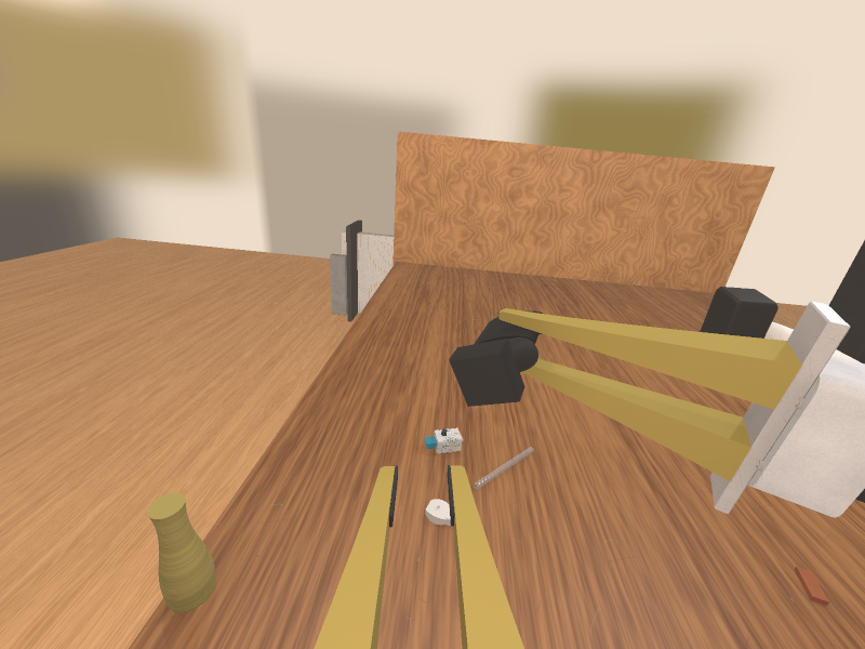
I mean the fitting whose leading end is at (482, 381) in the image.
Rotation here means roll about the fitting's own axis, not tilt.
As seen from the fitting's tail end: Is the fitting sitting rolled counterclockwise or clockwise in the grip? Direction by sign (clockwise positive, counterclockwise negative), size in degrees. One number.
27
